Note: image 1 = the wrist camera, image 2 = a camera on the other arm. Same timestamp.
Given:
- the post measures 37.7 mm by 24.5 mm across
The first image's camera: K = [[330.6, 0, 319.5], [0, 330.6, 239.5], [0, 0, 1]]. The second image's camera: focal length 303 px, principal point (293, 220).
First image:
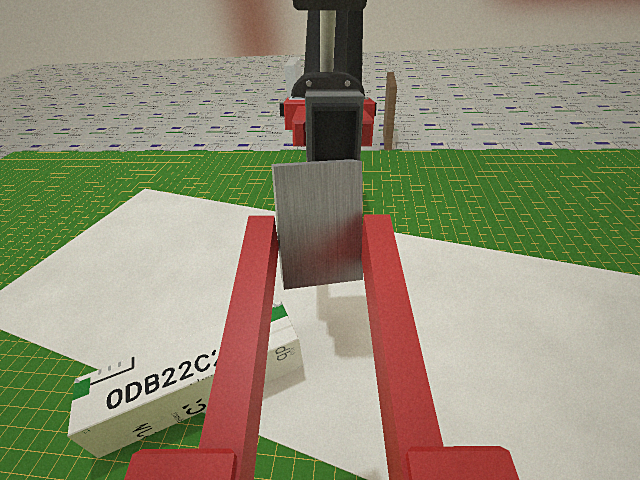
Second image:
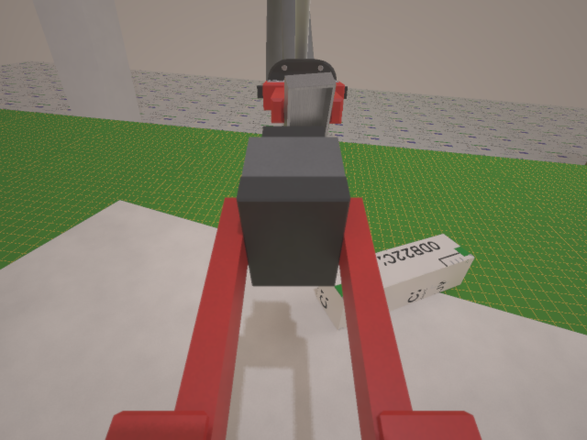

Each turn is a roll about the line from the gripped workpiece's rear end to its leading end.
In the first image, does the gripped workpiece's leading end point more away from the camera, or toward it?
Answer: away
